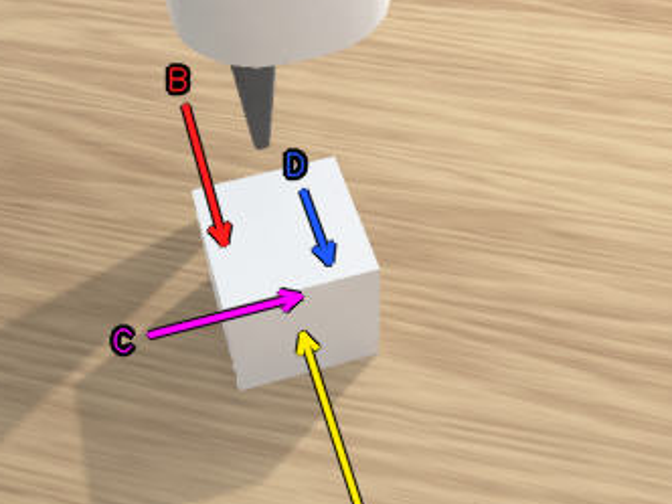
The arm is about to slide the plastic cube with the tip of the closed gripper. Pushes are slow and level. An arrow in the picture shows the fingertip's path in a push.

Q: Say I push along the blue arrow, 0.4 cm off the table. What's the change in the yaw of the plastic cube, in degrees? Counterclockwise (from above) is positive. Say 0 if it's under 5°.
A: -22
